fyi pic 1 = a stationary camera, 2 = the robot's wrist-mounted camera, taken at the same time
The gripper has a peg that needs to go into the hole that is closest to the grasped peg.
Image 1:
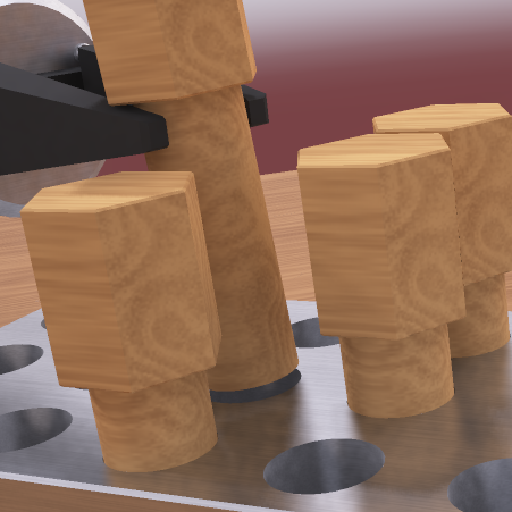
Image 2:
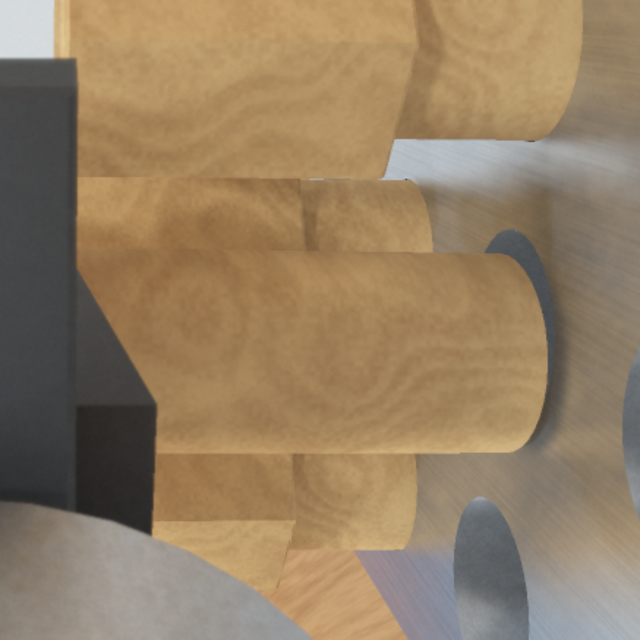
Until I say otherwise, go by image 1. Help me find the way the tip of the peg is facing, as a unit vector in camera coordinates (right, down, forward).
[0.15, 0.93, 0.34]

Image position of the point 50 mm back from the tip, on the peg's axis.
(202, 163)

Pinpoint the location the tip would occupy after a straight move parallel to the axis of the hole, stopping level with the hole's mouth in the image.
(250, 377)

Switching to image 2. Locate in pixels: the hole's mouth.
(510, 328)

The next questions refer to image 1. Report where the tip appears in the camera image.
(249, 370)

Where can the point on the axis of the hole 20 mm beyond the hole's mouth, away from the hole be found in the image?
(236, 301)

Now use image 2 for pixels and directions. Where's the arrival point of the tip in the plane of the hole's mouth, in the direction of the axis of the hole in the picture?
(513, 352)

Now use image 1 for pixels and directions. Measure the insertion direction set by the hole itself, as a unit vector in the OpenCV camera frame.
[0.10, 0.93, 0.35]

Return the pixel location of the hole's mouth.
(250, 382)

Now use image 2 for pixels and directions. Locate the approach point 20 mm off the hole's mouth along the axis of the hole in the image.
(345, 327)

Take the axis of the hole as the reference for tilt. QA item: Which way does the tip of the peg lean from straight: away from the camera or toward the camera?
The tip leans 3° away from the camera.

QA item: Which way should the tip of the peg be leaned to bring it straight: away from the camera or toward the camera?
The tip should be leaned 3° toward the camera.

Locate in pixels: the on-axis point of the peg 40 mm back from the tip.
(168, 350)

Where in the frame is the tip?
(498, 352)

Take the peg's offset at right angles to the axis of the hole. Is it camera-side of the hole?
Yes.

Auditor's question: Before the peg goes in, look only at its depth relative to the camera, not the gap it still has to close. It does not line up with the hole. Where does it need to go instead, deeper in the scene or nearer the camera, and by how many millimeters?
Deeper in the scene, 1 mm

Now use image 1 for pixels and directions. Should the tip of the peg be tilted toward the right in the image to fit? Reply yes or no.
no
